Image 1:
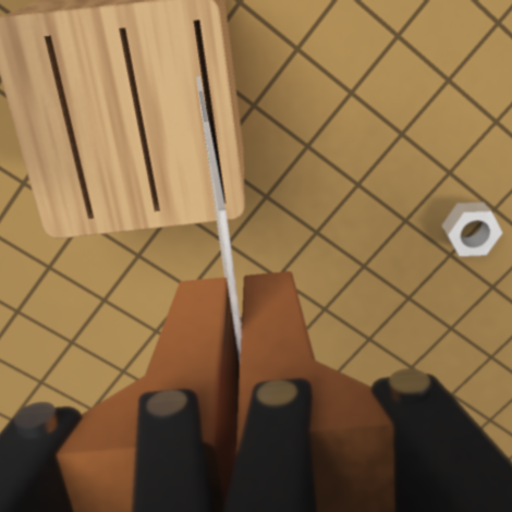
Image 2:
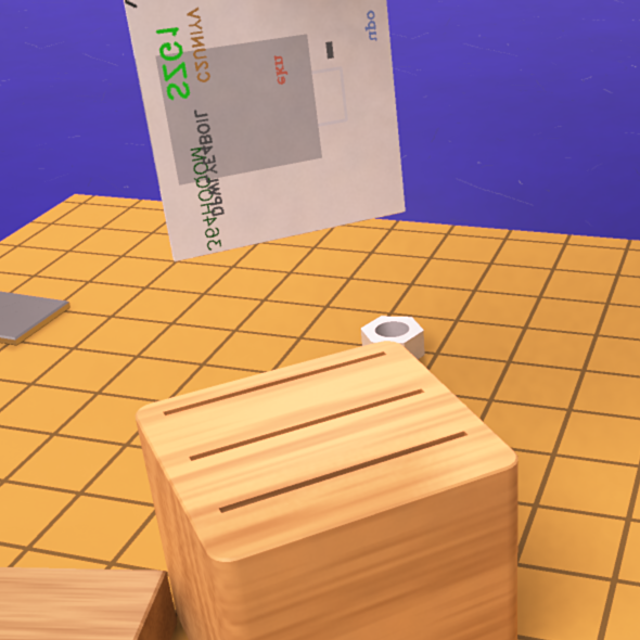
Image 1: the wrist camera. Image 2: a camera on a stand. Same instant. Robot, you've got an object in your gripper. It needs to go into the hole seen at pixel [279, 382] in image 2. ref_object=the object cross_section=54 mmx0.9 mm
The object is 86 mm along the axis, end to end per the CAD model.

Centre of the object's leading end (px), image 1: (213, 183)
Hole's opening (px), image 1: (210, 117)
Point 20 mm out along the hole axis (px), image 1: (208, 137)
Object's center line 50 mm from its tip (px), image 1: (227, 271)
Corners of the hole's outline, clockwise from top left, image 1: (193, 22), (200, 21), (226, 202), (220, 203)
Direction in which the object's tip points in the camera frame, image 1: [-0.15, -0.43, 0.89]
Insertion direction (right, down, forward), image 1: [-0.06, -0.45, 0.89]
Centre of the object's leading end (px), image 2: (294, 235)
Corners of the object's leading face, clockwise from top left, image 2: (180, 259), (398, 212), (399, 213), (181, 260)
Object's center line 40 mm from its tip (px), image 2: (268, 48)
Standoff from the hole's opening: 34.9 mm
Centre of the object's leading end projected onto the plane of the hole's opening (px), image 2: (309, 372)
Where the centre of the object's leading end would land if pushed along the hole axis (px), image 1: (216, 143)
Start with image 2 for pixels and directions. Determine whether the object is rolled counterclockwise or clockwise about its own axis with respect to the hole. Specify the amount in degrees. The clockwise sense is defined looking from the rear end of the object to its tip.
0°
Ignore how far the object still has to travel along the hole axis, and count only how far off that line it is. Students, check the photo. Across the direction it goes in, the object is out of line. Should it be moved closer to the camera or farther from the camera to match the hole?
Closer
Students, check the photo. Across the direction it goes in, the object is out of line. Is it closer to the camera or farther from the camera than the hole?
Farther
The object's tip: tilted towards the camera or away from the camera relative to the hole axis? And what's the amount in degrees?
Towards, 5°
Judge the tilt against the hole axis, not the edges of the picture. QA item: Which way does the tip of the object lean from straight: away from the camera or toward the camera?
The tip leans 5° toward the camera.
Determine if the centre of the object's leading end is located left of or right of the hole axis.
Right
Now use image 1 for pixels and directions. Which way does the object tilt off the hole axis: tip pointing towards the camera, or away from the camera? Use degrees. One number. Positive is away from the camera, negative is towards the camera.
1
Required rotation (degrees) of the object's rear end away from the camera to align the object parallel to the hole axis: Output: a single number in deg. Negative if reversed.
1
